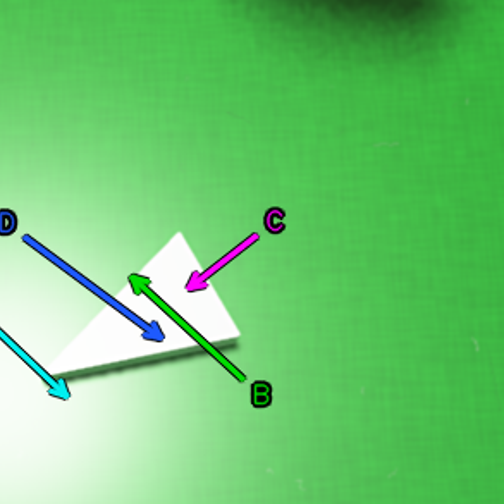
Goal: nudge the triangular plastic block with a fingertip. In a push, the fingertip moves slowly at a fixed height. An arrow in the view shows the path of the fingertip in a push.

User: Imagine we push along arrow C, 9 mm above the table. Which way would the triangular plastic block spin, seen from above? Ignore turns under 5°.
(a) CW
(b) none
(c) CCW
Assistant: b
